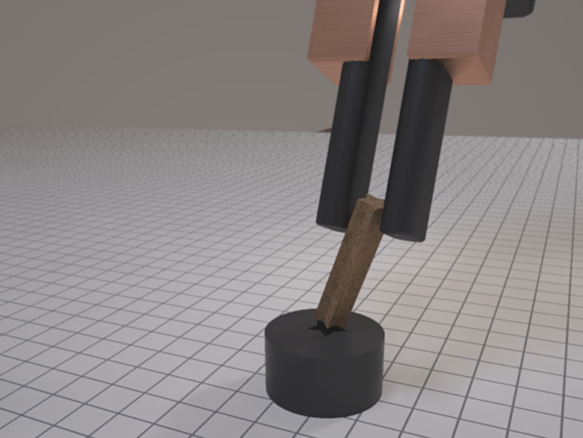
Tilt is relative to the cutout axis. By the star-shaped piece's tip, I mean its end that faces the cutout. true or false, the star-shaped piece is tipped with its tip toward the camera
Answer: false

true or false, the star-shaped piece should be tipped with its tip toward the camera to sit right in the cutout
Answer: true

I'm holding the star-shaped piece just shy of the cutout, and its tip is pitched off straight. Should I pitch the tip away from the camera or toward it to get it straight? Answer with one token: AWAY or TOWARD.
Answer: TOWARD

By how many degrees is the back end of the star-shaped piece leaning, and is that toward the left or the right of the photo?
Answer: 16.6°, toward the right.

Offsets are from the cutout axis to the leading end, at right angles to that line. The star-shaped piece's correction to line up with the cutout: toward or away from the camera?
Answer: Toward

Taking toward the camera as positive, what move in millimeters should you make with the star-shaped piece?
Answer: 2.1 mm

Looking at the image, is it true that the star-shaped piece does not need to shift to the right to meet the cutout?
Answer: Yes

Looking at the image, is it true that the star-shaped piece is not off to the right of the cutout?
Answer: No

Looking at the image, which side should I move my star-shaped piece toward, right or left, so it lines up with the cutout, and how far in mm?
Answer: Left, 0.8 mm
